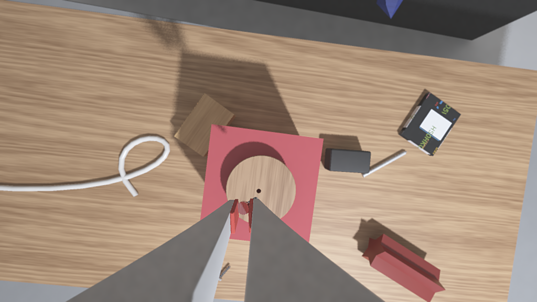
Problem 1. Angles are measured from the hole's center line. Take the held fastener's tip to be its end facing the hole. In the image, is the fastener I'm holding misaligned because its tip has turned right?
Yes
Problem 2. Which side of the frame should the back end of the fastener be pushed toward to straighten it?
Right
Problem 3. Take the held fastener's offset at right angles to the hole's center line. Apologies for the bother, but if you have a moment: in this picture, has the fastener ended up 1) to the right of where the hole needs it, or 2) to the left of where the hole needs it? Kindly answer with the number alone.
2
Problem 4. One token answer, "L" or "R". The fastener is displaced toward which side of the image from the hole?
L
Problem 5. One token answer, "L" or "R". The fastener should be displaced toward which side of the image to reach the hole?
R
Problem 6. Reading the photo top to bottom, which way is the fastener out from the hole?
Toward the top
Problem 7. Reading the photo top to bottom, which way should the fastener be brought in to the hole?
Toward the bottom
